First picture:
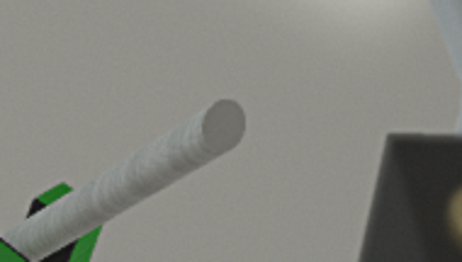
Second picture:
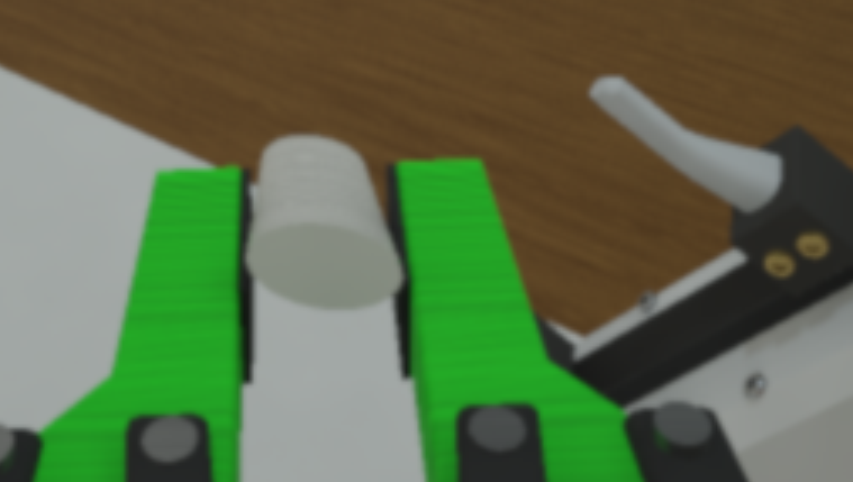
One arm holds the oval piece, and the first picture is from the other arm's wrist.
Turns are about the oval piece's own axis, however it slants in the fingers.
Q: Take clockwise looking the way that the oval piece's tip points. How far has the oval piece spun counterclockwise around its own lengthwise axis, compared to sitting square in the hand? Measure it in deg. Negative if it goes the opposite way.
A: -10
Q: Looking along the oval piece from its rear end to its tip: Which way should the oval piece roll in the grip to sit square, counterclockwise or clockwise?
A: Counterclockwise
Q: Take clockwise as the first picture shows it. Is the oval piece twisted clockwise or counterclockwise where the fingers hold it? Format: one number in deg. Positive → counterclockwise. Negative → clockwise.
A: 10
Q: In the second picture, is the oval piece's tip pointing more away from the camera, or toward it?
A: Away
